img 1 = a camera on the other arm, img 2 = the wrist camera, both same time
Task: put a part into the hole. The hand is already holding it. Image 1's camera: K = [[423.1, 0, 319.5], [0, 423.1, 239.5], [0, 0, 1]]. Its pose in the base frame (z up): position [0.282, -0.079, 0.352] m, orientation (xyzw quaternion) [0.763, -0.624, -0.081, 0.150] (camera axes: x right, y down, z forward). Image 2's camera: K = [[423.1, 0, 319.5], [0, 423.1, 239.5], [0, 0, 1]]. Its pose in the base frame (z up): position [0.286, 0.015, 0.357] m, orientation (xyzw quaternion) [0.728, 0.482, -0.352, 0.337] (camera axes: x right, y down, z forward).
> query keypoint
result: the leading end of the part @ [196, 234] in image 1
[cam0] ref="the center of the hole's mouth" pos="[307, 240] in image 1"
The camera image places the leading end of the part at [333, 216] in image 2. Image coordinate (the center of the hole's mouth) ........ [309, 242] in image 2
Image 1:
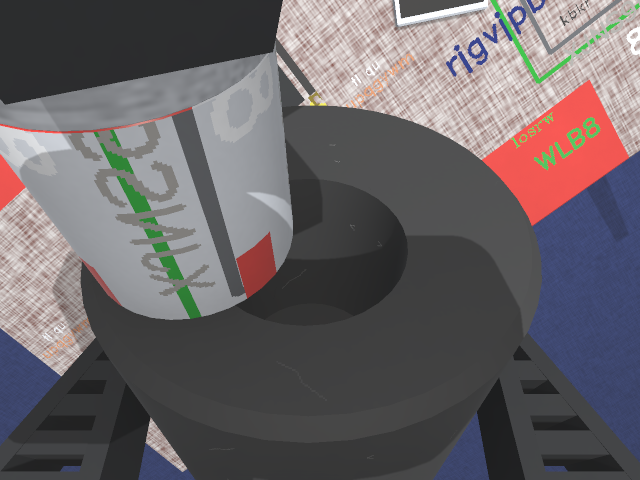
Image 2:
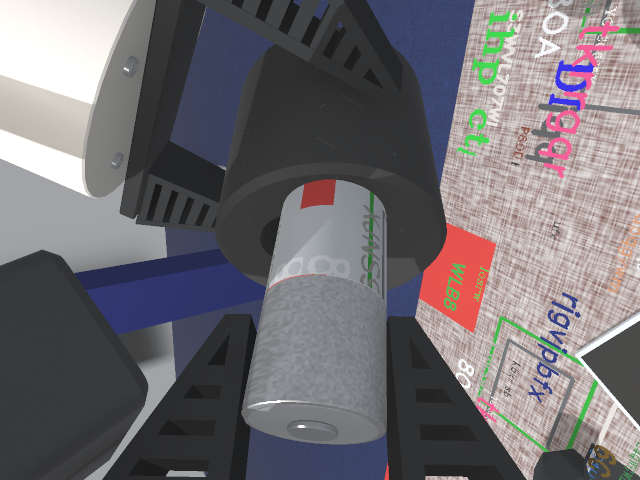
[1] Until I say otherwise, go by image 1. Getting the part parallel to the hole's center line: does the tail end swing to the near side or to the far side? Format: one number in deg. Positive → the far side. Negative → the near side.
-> 5
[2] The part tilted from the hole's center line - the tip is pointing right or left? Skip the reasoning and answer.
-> Right
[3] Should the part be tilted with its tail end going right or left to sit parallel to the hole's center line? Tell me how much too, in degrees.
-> Right, 2 degrees
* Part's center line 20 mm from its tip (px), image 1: [147, 103]
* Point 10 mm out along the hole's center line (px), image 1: [305, 181]
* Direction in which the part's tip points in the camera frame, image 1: [0.01, 0.63, 0.78]
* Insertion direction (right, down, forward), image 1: [0.00, 0.70, 0.71]
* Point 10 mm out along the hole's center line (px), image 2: [308, 273]
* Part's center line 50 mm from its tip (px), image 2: [312, 427]
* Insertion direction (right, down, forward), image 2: [0.02, -0.82, 0.57]
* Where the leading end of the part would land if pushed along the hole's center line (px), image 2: [333, 212]
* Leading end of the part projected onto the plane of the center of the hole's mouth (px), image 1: [198, 241]
